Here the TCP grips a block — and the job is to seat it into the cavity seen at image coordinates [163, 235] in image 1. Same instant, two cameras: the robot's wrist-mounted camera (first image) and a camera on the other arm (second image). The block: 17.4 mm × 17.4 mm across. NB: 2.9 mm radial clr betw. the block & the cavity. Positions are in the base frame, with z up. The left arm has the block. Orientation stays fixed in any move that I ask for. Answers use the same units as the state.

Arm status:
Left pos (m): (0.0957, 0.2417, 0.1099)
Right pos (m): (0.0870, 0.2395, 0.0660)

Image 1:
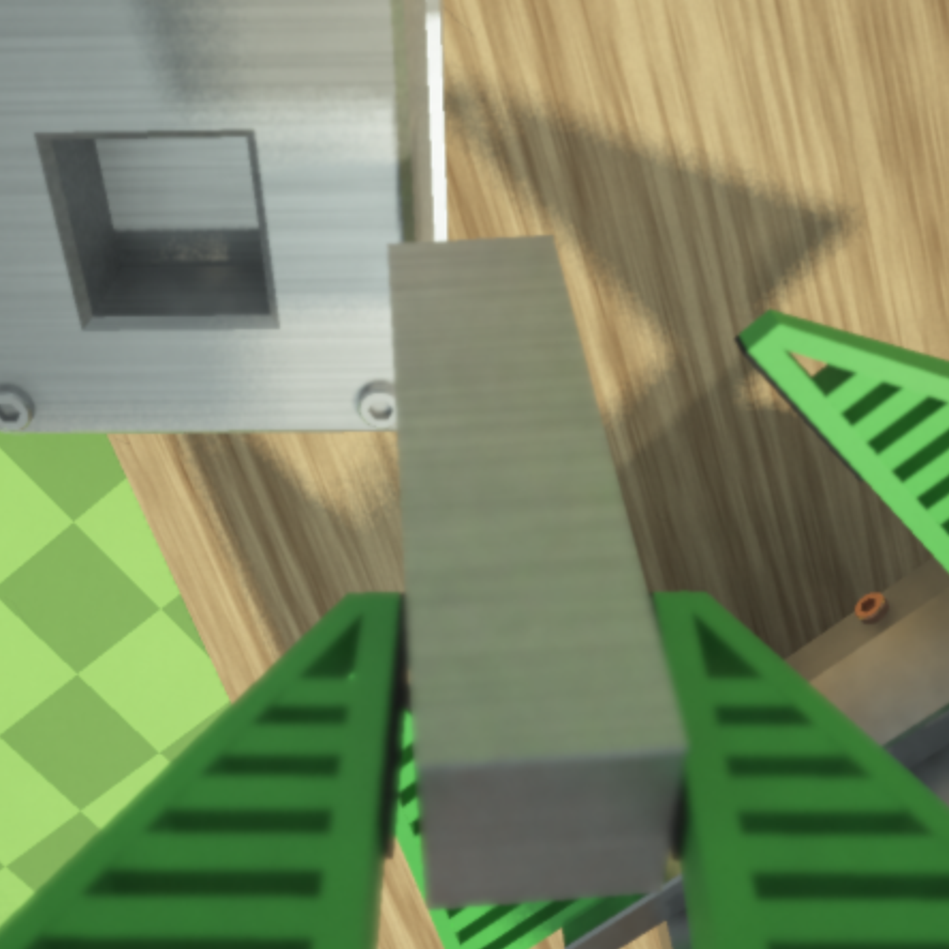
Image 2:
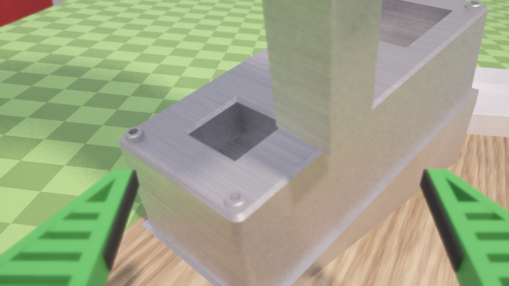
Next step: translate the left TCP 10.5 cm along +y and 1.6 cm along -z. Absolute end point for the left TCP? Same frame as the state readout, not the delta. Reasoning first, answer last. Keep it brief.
Now at (0.0957, 0.2417, 0.1099)
Move by (0.0000, 0.1050, -0.0160)
x: 0.0957 + 0.0000 = 0.0957
y: 0.2417 + 0.1050 = 0.3467
z: 0.1099 - 0.0160 = 0.0939
=> (0.0957, 0.3467, 0.0939)
